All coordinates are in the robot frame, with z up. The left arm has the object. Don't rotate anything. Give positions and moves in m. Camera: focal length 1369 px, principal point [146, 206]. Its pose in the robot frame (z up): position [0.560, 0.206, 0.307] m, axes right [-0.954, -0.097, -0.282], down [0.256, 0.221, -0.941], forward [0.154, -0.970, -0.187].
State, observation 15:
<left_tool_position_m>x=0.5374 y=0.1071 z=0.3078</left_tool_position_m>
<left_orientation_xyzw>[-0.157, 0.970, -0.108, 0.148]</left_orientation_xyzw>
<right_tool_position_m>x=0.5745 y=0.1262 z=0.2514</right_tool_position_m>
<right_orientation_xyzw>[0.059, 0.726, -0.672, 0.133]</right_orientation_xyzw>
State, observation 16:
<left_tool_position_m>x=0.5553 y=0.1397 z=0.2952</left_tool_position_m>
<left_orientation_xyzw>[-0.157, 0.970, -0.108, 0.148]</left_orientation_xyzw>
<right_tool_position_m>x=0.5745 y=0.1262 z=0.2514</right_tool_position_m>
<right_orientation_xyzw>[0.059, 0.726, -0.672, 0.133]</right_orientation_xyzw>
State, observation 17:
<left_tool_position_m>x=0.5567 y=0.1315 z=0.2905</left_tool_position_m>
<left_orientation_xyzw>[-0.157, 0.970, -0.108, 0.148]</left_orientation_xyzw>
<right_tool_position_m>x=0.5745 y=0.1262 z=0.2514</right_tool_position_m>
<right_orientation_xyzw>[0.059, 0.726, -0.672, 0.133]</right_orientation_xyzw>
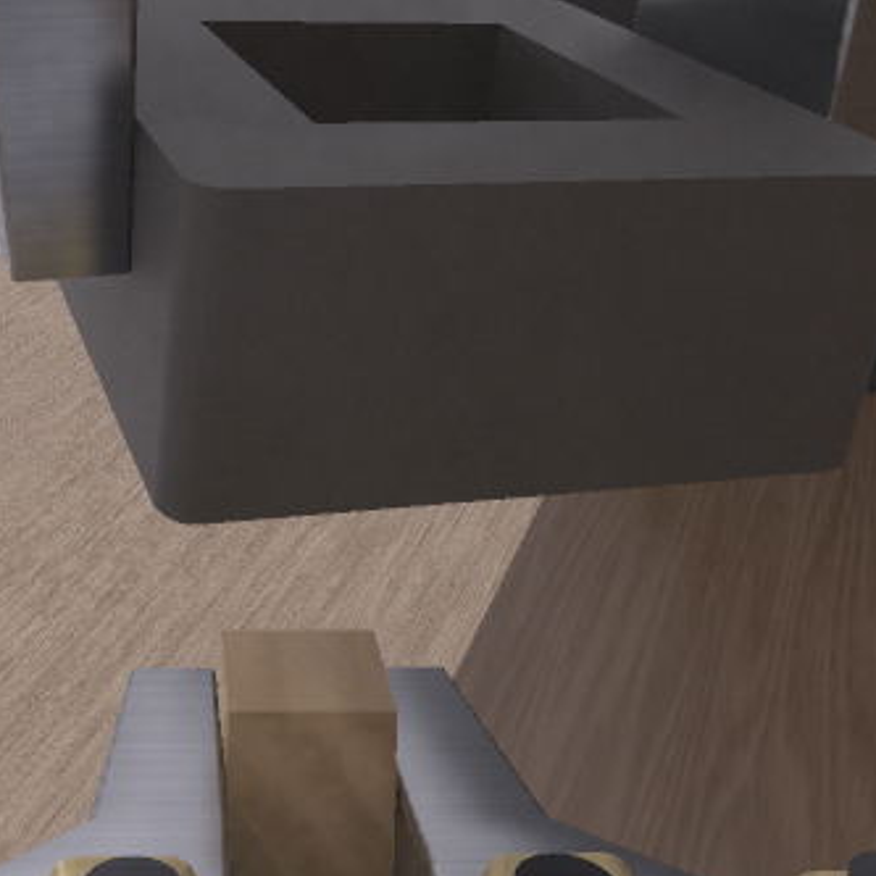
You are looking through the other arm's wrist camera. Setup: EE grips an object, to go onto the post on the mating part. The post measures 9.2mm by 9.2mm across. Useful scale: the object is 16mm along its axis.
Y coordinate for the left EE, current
0.1315 m

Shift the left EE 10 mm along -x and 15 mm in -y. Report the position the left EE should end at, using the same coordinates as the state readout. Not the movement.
x=0.5467 y=0.1165 z=0.2905

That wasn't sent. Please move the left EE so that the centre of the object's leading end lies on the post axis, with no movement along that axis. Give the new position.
x=0.5609 y=0.1360 z=0.2919

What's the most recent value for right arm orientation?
[0.059, 0.726, -0.672, 0.133]
